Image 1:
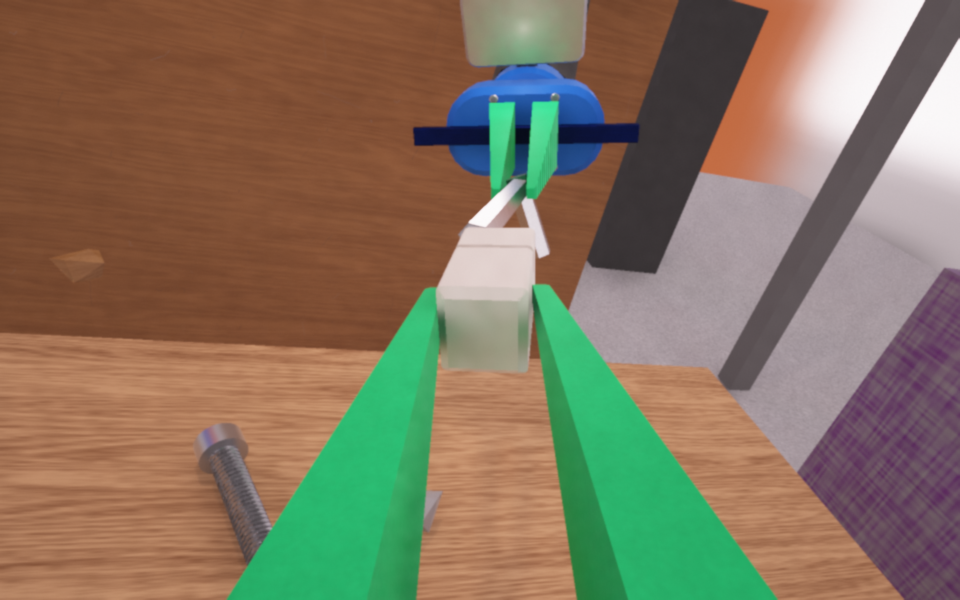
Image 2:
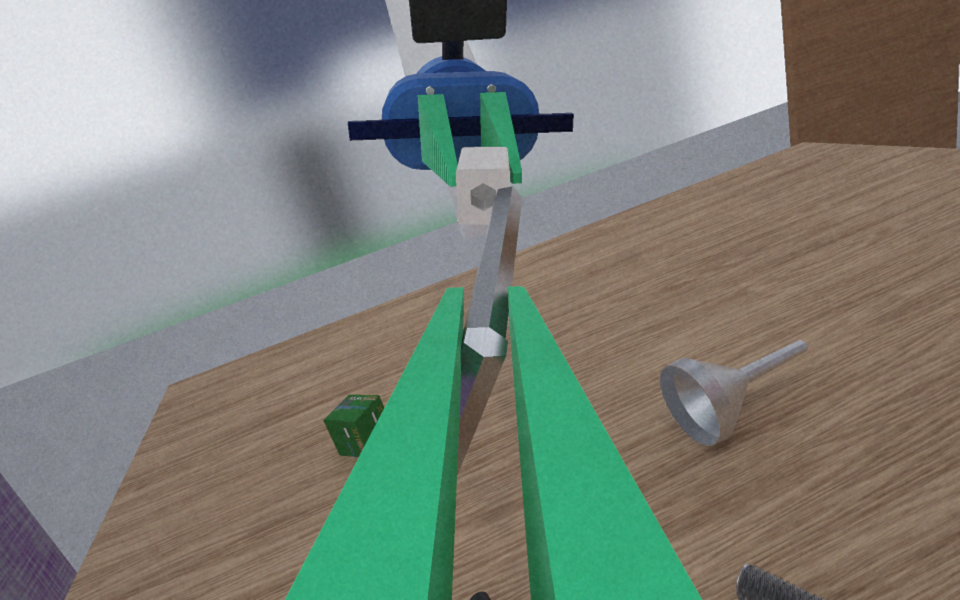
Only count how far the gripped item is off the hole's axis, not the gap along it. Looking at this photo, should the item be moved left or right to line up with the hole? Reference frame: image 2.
It should be moved left.
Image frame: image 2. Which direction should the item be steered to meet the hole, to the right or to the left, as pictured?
It should be steered to the left.
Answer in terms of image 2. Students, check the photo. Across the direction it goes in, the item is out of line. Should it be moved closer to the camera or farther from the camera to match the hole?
Farther
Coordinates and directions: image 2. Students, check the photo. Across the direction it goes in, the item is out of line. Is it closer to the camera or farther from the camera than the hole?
Closer
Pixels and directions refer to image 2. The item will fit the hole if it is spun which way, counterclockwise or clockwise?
counterclockwise
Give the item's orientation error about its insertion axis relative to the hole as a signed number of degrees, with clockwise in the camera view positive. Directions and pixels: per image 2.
18°
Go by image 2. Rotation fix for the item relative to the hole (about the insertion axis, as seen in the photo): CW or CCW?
CCW
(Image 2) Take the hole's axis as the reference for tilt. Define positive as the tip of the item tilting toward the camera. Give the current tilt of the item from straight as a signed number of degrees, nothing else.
5
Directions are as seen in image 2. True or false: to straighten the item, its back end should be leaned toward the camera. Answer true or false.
true
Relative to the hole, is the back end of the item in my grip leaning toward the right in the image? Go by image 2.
No
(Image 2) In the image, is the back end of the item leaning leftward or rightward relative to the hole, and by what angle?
Leftward, 5°
